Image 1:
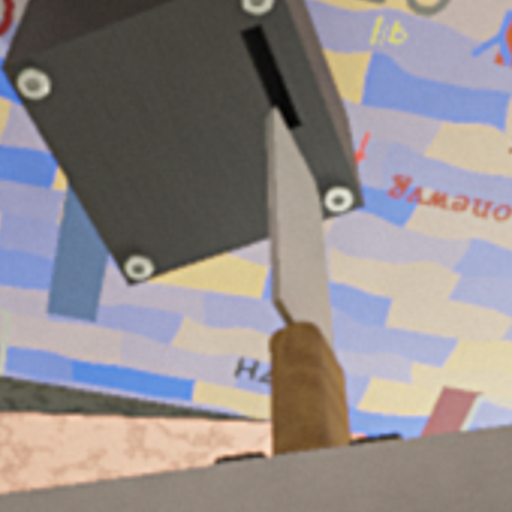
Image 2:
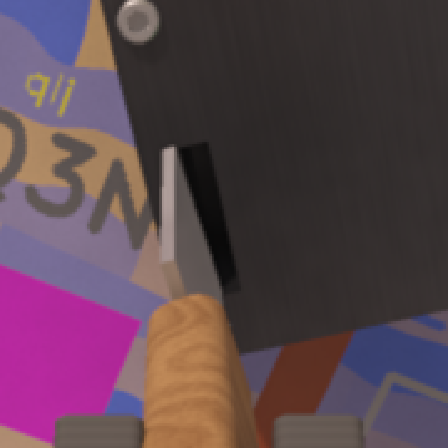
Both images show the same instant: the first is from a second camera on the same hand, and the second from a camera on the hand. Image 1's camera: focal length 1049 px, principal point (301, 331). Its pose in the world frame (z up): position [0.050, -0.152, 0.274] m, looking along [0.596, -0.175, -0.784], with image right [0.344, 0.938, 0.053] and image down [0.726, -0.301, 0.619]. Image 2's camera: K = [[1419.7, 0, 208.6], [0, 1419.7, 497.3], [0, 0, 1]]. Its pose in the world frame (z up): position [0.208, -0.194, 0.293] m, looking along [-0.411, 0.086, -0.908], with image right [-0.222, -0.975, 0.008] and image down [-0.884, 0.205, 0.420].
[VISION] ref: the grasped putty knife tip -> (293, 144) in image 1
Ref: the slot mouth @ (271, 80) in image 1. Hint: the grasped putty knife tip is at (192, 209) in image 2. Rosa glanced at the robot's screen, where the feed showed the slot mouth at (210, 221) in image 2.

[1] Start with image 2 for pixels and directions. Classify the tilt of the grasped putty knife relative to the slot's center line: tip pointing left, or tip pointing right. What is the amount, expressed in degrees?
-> Left, 1°
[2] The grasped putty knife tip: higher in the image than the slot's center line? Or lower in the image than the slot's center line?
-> Higher
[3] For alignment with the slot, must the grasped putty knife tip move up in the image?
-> No
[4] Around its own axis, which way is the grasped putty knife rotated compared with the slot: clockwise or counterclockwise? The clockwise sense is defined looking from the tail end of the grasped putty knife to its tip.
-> Counterclockwise
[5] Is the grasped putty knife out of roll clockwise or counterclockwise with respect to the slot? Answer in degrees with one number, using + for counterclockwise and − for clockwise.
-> 5
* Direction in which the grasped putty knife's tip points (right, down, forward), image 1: [-0.04, -0.62, 0.78]
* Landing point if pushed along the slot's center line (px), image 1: (289, 104)
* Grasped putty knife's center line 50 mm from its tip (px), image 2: (197, 302)
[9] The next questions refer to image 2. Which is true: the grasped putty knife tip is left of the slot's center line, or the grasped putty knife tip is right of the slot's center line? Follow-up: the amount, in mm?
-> Left, 3.1 mm
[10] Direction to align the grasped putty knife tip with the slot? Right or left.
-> Right
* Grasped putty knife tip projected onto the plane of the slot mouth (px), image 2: (192, 182)
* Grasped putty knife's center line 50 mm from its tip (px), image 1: (302, 277)
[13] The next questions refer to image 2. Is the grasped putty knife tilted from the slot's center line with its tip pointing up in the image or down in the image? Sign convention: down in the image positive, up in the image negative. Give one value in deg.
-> 0
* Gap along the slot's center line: 19.6 mm
